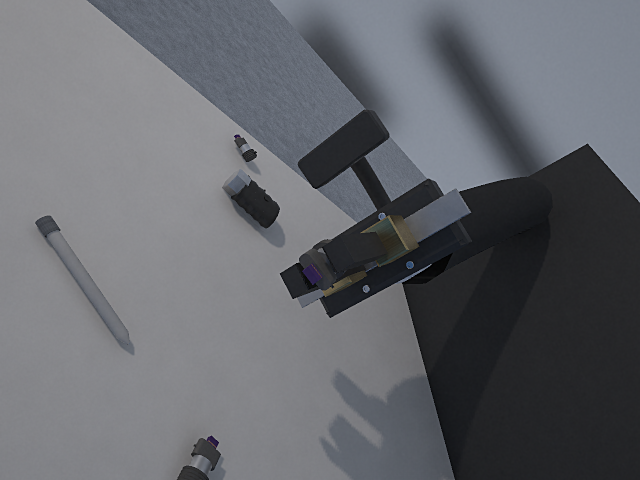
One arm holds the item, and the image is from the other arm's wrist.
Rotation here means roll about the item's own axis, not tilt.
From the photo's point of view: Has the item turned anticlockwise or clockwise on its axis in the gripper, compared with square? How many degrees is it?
anticlockwise, 5.5°
